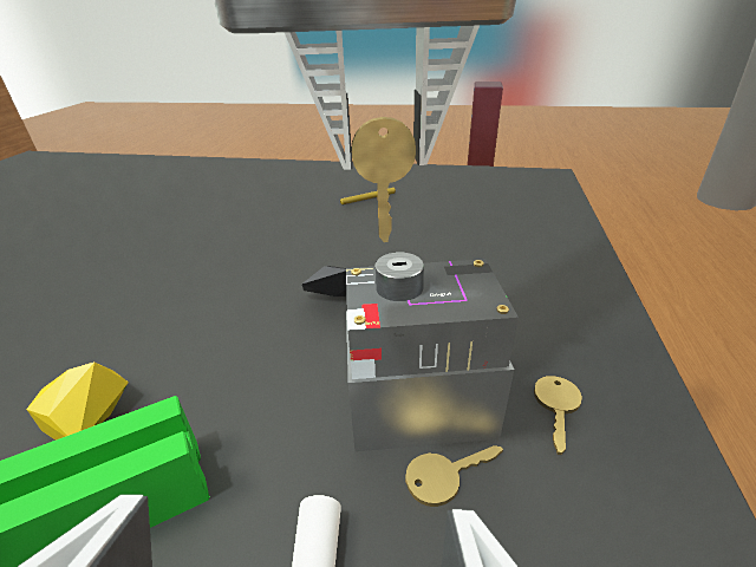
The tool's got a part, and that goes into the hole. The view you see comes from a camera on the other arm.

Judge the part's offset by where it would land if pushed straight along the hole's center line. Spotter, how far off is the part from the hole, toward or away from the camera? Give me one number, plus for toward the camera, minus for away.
-2 mm
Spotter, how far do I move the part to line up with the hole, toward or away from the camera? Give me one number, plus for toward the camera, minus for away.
+2 mm
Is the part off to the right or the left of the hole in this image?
The left
